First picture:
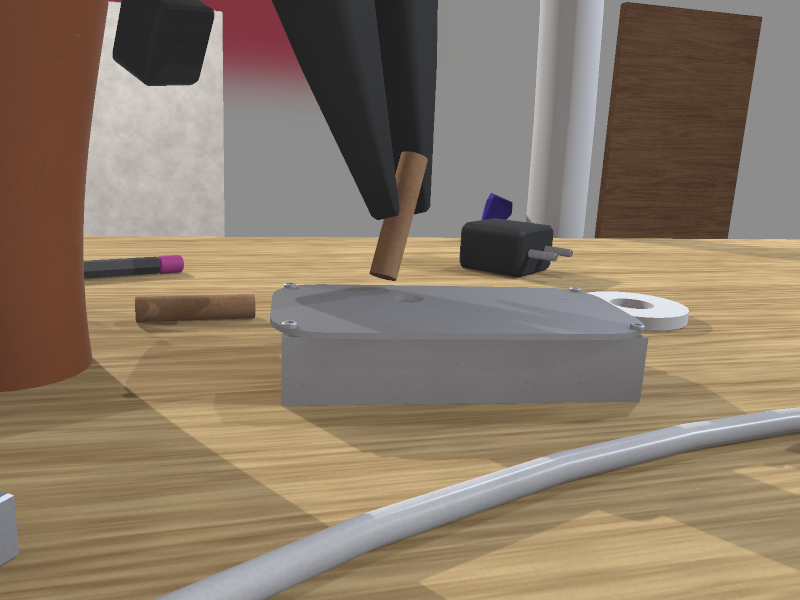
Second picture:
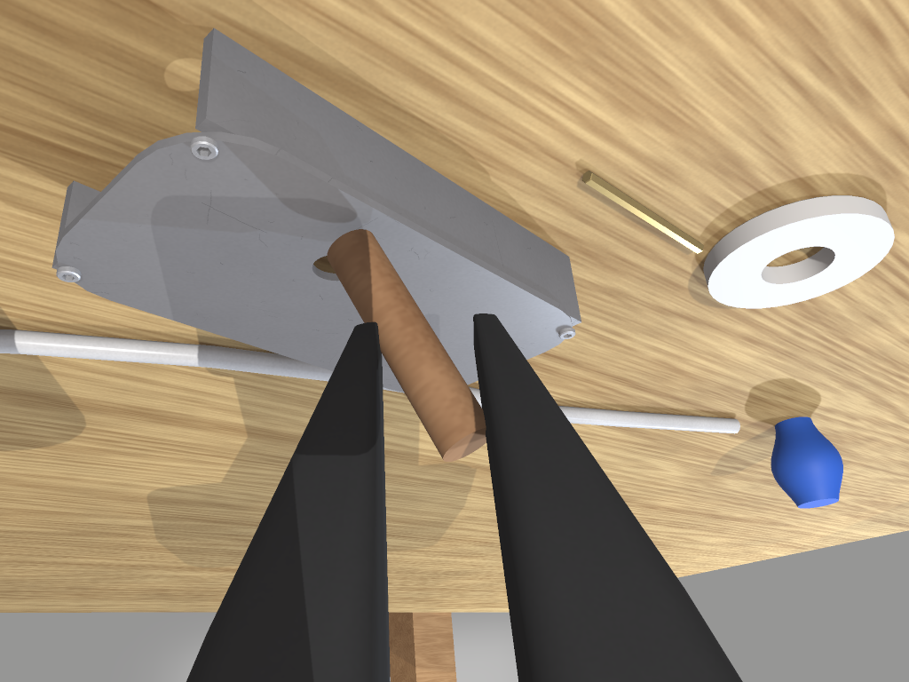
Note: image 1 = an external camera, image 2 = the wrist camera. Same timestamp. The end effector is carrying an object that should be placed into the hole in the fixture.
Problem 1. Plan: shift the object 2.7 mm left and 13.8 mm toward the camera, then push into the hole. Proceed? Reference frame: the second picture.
No. That move goes the wrong way. Swing the object's tail end 24° left and 5° away from the camera, pivoting on its tip. Move the object 2.7 mm left and 13.8 mm away from the camera. Then push it straight in.
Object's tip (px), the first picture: (382, 276)
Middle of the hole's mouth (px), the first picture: (408, 298)
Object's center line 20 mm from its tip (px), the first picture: (397, 220)
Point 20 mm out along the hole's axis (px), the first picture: (411, 237)
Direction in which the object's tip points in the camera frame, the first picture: [-0.25, 0.96, -0.14]
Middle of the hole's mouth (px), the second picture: (337, 268)
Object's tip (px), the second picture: (351, 248)
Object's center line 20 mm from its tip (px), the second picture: (401, 332)
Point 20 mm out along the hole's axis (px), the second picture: (338, 358)
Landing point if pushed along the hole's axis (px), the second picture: (350, 227)
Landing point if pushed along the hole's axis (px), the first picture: (382, 289)
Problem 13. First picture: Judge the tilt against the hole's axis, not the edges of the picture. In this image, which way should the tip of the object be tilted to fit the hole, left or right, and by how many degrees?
Right, 12 degrees
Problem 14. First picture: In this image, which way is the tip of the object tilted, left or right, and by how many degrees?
Left, 12 degrees
